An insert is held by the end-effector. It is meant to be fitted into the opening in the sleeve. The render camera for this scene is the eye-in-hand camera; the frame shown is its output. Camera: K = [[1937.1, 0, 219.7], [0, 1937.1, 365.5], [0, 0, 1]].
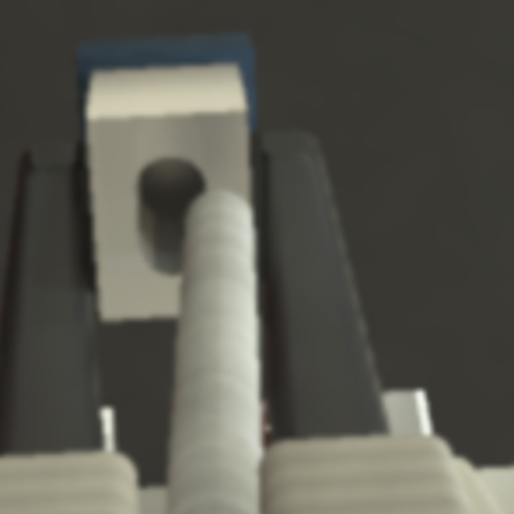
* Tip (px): (216, 250)
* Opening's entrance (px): (172, 216)
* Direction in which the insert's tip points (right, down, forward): [0.00, -0.37, 0.93]
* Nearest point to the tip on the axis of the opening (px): (175, 284)
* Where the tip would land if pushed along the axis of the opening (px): (209, 186)

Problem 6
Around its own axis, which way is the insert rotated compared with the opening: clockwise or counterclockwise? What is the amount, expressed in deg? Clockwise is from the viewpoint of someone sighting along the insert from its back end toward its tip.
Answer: Clockwise, 7.3 deg

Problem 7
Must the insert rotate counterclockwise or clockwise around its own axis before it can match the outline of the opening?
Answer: Counterclockwise

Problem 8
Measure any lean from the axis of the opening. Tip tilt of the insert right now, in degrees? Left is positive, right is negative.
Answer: -2.2°

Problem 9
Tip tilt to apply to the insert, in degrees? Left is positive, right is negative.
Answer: +2.2°

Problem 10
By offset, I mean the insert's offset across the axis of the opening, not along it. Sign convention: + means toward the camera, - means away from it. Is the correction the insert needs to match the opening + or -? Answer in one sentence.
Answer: The correction is -.

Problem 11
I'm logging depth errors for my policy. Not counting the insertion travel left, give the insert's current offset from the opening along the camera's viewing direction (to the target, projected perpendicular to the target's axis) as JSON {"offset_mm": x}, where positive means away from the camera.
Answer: {"offset_mm": -2}

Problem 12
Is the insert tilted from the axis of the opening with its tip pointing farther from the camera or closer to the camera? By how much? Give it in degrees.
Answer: Closer, 1.0 deg

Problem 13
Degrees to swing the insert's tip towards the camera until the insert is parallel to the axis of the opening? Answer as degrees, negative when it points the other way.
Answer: -1.0
